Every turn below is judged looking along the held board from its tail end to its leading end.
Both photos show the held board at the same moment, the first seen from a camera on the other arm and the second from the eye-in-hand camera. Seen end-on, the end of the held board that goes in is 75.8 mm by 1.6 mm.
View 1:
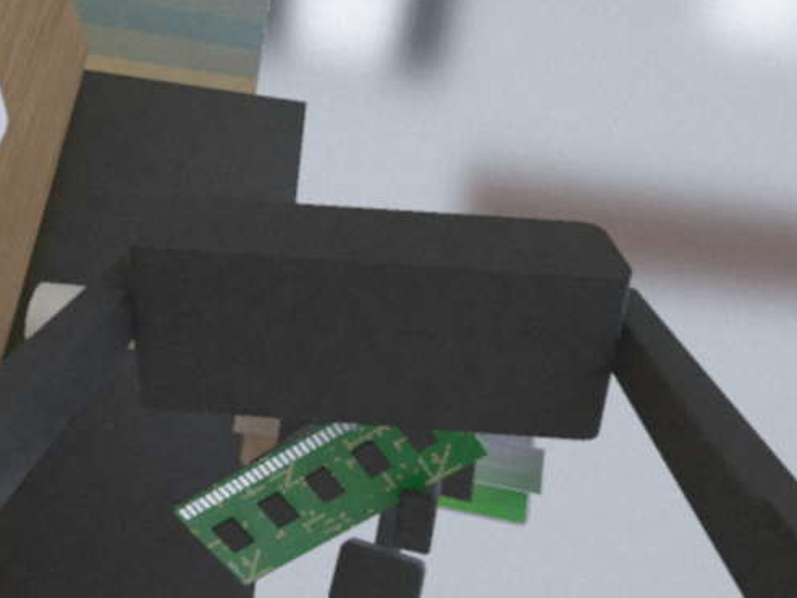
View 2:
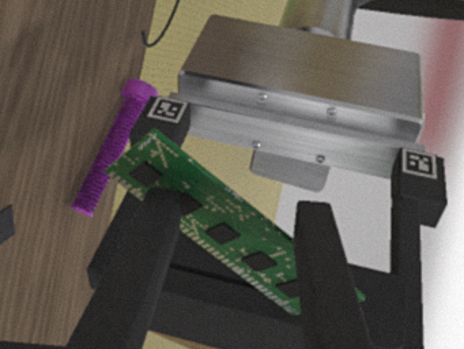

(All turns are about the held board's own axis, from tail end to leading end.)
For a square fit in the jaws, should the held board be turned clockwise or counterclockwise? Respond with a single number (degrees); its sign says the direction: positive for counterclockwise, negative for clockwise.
+21.2
